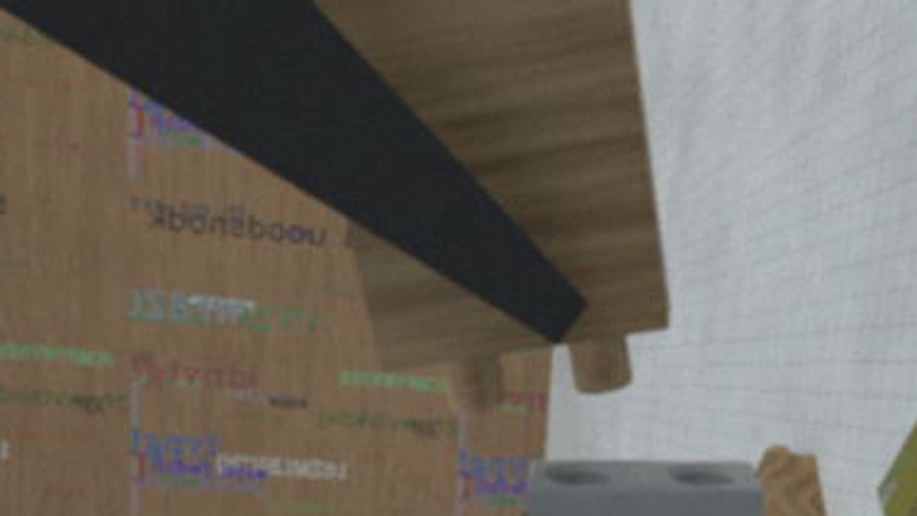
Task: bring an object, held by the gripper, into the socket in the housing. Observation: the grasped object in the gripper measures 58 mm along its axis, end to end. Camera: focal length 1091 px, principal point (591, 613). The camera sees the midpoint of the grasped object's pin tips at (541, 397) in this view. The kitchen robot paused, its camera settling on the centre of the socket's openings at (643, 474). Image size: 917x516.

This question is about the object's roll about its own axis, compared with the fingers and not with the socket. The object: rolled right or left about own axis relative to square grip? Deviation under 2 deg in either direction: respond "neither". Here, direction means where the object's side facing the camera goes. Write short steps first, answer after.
Across its tip, its midline runs from (452, 410) to (632, 383)
Square in the fingers, that would run from (451, 415) to (630, 378)
So it's rolled about 16° left
Answer: Left
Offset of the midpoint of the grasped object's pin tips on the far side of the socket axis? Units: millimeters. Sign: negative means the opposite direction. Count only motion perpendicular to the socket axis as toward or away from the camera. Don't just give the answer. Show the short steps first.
Tip at (541, 397), socket at (643, 474)
Gap along the axis ≈ 11.5 mm
Pushed straight in, it lands at (542, 474)
Its miss has a component of 1.0 px toward the camera
Scale that way ≈ 1.91 px/mm
Offset = 1.0 / 1.91 = 0.5 mm
Answer: -0.5
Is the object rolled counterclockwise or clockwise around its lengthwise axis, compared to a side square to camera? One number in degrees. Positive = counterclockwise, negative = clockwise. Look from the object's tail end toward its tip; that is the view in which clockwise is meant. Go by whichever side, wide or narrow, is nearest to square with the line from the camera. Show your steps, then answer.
Across its tip, its midline runs from (452, 410) to (632, 383)
Square to the camera, that would run from (451, 413) to (632, 380)
So it's rolled about 9° clockwise
Answer: -9
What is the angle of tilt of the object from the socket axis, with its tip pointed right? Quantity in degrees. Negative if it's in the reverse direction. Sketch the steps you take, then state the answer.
Tip at (541, 397)
30 mm back along its center line: (501, 174)
If it were straight, that would be at (538, 171)
The difference has a component of 37.7 px left
At about 7.54 px/mm, that's 37.7 / 7.54 = 5.0 mm
Its tail end leans asin(5.0 / 30) = 10° that way, so its tip points right
Answer: 10
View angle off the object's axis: 79 deg
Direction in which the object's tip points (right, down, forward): [0.16, 0.91, 0.39]
